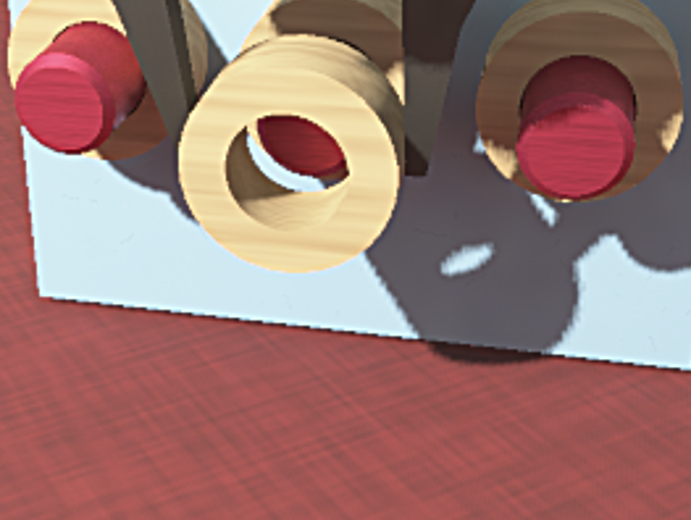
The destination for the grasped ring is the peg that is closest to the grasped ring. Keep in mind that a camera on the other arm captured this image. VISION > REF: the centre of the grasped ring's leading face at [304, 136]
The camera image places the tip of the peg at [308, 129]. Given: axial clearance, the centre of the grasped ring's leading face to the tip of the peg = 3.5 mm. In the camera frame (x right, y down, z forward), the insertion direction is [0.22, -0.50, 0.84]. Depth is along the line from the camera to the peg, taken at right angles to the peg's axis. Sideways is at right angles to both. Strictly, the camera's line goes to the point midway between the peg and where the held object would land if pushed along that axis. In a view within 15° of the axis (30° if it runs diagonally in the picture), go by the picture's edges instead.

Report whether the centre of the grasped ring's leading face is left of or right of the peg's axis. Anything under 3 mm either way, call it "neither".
neither

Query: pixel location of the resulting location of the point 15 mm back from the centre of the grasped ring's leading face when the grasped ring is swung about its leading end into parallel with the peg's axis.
[289, 166]

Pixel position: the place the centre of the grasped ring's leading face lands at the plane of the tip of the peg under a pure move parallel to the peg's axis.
[308, 130]

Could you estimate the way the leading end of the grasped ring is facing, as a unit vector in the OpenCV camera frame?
[0.21, -0.50, 0.84]

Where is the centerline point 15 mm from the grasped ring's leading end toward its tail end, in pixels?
[290, 166]
